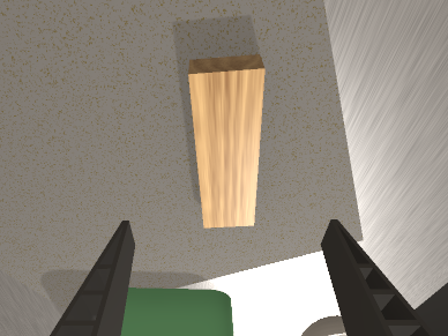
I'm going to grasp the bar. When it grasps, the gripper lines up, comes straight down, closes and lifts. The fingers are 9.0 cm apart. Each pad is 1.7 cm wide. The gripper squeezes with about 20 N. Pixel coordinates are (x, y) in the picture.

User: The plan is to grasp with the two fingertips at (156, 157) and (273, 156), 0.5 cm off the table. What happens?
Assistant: It's held firmly, and lifts cleanly.
